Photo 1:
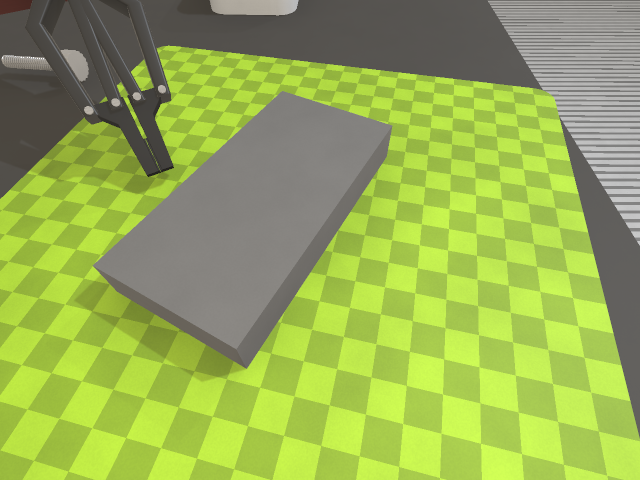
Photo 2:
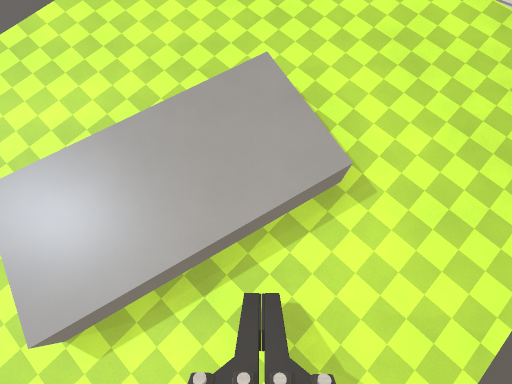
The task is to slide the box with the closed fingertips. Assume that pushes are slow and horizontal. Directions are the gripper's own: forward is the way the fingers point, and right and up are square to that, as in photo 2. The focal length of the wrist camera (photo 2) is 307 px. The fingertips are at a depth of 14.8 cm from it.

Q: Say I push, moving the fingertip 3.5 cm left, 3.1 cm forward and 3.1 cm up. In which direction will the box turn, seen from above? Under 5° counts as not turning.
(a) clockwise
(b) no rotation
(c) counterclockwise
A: b
